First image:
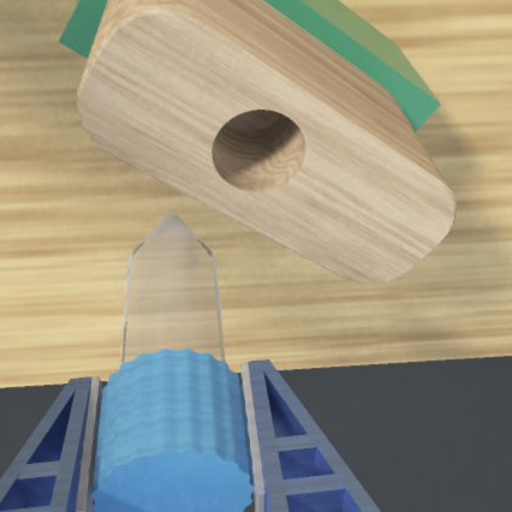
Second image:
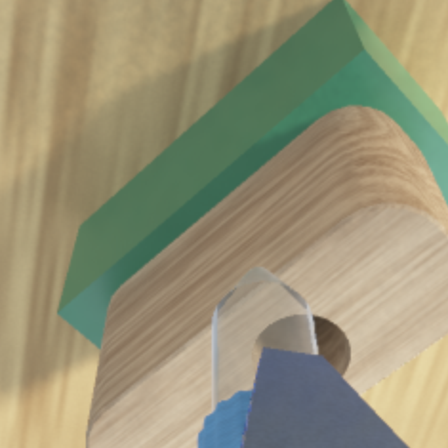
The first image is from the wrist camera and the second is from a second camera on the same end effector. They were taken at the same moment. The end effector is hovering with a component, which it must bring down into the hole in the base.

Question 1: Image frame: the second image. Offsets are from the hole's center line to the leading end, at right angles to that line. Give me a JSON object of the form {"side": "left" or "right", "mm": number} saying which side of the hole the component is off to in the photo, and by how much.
{"side": "left", "mm": 5.2}
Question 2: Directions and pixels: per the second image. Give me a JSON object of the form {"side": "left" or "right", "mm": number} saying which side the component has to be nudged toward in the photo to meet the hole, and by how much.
{"side": "right", "mm": 5.2}
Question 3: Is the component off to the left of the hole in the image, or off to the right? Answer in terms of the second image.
It's off to the left.
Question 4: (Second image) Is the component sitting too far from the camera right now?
No
